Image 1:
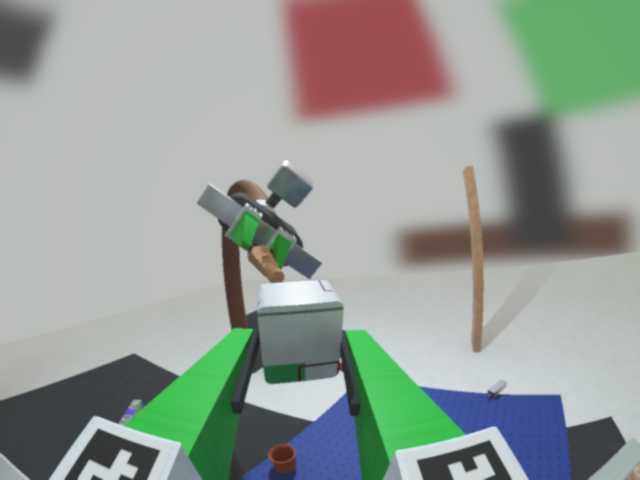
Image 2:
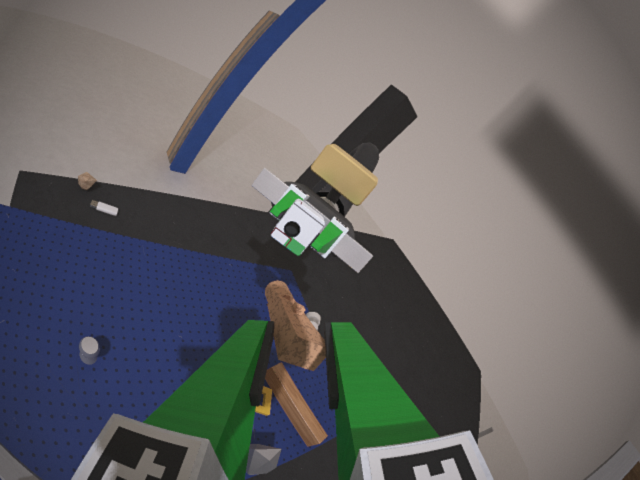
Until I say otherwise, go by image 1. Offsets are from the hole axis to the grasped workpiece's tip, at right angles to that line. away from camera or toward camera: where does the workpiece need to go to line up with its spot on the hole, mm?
toward camera, 8.0 mm
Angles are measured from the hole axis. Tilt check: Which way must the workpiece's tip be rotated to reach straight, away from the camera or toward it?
The tip must be rotated 12° toward the camera.
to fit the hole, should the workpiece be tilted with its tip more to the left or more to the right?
left
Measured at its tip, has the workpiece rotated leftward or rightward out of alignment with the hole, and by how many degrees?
Rightward, 16°
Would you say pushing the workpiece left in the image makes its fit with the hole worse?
Yes
